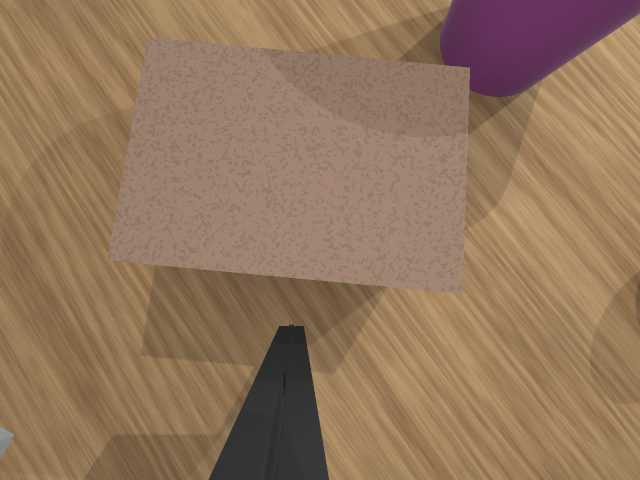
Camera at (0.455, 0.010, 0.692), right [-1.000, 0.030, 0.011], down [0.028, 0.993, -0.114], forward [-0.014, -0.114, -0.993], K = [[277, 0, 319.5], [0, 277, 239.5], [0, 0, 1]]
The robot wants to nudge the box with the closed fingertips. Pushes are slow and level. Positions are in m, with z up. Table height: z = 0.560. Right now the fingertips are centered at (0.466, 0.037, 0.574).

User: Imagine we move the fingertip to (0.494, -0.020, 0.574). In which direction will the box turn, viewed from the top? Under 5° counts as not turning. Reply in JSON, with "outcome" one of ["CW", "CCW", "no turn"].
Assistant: {"outcome": "CW"}
